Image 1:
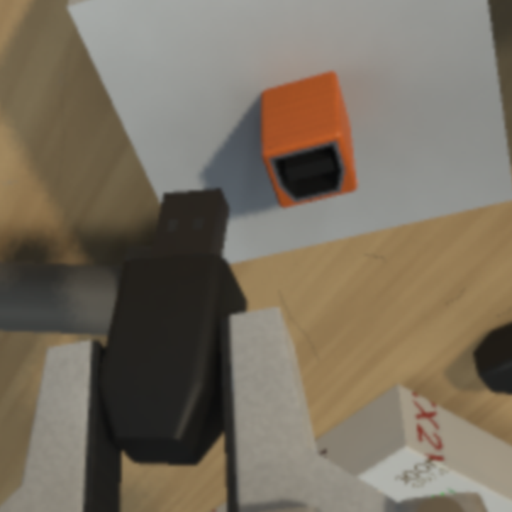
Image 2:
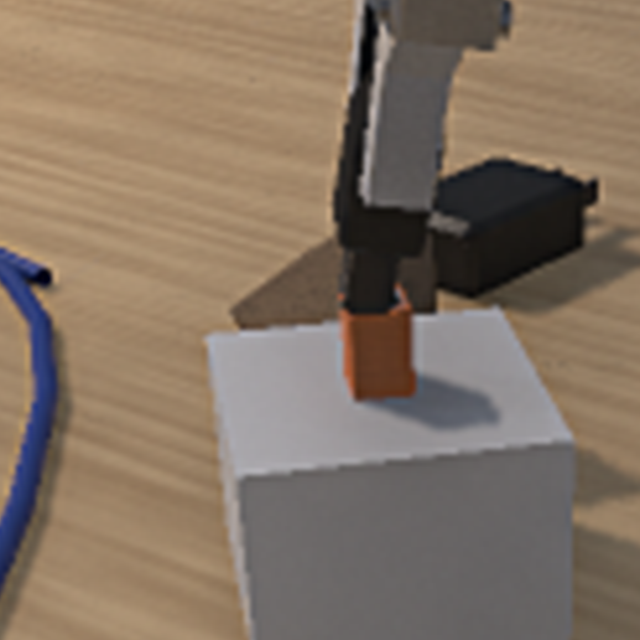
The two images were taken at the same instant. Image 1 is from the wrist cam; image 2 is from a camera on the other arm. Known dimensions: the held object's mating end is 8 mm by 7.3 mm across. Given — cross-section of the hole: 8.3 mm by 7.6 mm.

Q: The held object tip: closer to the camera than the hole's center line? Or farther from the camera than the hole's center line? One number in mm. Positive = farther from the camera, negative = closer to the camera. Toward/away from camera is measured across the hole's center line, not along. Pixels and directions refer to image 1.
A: +0.3
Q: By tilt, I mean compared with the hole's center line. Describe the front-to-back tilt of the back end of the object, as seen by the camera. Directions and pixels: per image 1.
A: Leaning away from the camera
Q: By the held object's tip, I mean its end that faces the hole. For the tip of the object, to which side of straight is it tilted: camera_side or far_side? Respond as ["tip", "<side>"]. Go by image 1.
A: ["tip", "camera_side"]
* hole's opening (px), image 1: (310, 173)
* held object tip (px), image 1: (200, 206)
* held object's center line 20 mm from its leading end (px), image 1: (177, 335)
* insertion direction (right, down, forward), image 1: [0.07, -0.74, 0.67]
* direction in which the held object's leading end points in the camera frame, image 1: [0.17, -0.87, 0.46]
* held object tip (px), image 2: (363, 301)
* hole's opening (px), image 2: (375, 299)
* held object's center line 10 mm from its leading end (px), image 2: (374, 243)
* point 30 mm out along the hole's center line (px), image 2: (365, 113)
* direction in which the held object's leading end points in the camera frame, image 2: [-0.23, 0.72, 0.66]
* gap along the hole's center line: 6.0 mm
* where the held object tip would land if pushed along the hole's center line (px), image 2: (365, 338)
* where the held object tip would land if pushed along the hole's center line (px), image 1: (201, 178)
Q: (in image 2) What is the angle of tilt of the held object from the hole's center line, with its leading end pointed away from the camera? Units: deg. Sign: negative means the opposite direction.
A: +8.9
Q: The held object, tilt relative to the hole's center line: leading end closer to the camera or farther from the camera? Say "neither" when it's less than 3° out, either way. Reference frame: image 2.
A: farther
